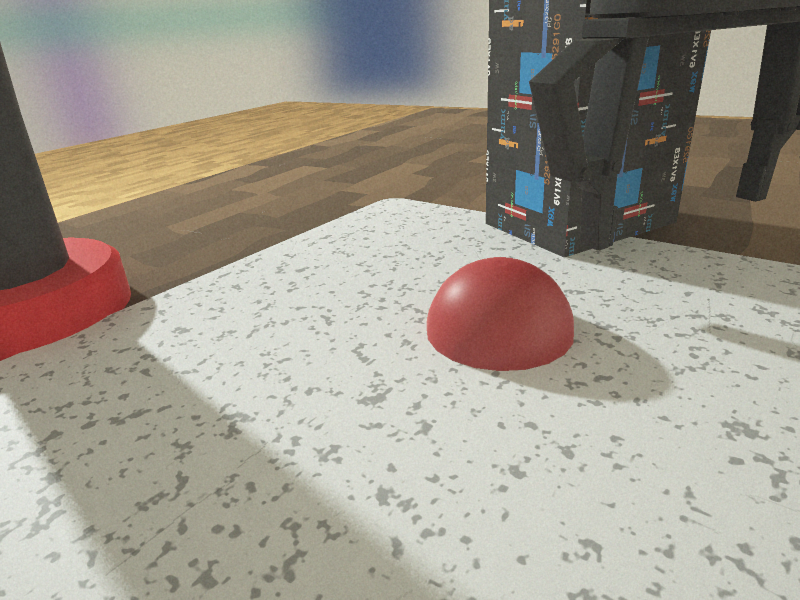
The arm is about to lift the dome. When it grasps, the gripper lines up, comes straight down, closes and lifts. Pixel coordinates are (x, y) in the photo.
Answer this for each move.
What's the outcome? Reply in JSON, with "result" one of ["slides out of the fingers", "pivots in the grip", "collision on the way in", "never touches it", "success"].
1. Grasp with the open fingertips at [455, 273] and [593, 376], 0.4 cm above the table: {"result": "success"}
